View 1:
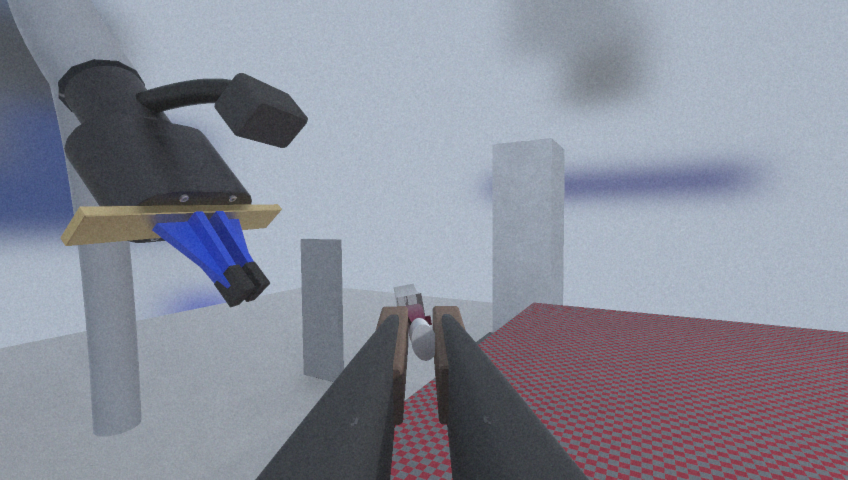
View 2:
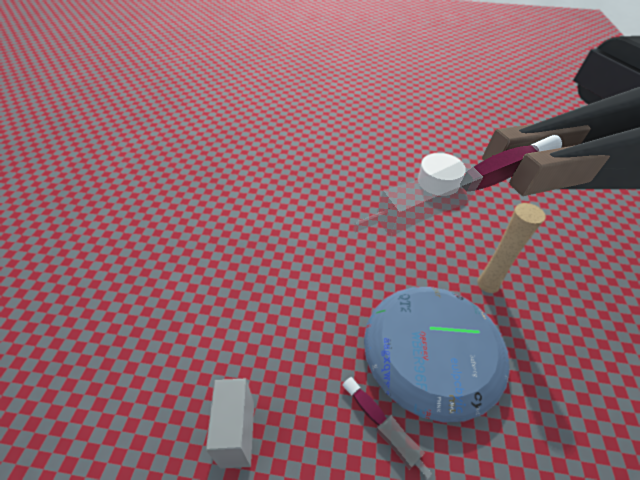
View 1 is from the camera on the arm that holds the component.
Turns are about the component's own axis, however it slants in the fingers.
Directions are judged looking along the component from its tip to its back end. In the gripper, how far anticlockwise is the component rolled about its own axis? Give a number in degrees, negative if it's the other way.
-9.5
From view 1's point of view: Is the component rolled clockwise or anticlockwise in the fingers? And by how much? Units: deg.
9.5° anticlockwise
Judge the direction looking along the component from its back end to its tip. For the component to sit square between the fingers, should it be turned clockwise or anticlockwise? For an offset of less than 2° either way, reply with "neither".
clockwise
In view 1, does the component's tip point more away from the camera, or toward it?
away
